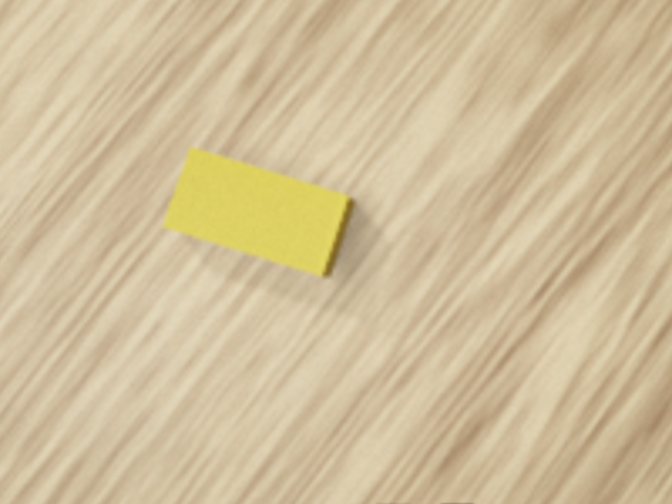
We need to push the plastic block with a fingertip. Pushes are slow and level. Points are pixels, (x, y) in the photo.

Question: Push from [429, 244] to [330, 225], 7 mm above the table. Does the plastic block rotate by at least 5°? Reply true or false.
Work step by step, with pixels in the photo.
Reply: In the photo, it goes mostly left.
The center of mass is at [261, 213].
The push's line passes through the center of mass.
Pushing left, through the center of mass, slides it with almost no turn.
Answer: false
